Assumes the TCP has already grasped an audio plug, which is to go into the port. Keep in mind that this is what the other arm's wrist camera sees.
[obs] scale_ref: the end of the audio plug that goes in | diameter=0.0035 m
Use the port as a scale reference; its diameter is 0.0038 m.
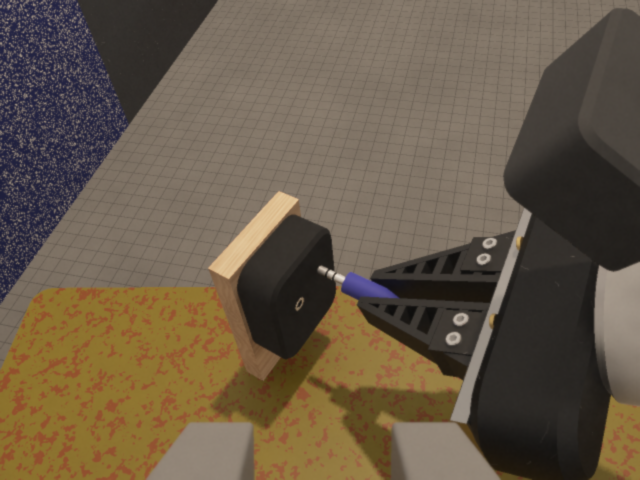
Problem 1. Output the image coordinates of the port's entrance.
[299, 303]
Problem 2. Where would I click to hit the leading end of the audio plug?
[318, 268]
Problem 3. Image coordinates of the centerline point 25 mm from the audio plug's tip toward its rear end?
[370, 293]
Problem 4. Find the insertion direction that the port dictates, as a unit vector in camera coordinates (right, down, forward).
[-0.84, -0.37, 0.40]
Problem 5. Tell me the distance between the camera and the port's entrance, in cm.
24.4 cm
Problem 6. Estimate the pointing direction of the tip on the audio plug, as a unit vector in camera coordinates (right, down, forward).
[-0.84, -0.37, 0.40]
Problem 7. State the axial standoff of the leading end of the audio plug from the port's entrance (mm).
1.8 mm
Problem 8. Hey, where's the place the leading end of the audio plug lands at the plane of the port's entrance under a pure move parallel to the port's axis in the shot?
[315, 267]
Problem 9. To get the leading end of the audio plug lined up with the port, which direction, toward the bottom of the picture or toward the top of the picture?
Down
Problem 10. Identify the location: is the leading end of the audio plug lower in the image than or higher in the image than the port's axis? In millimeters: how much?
Higher, 16.9 mm
